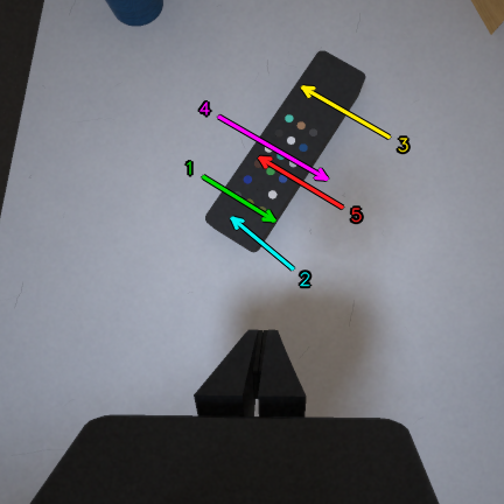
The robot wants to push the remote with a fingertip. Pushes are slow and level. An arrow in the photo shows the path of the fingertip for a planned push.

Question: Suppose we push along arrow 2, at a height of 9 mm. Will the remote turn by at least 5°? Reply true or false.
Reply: true
